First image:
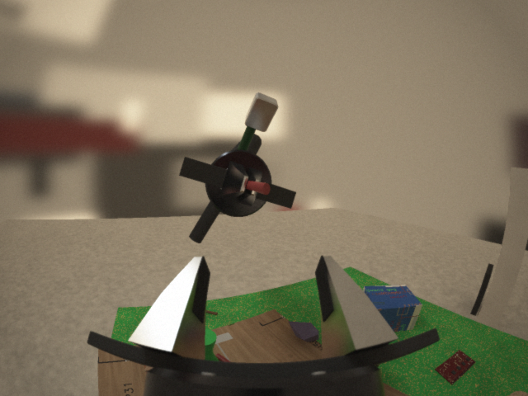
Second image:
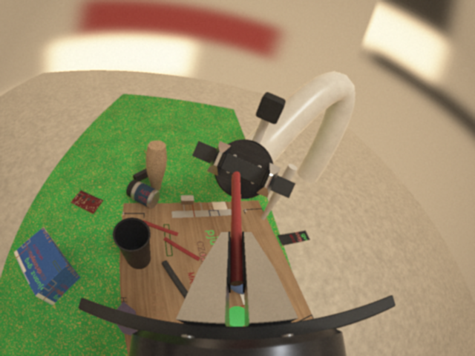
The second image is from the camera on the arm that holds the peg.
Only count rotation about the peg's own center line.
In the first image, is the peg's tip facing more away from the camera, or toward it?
Toward

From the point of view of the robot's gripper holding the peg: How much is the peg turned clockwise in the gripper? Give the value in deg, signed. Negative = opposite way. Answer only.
16
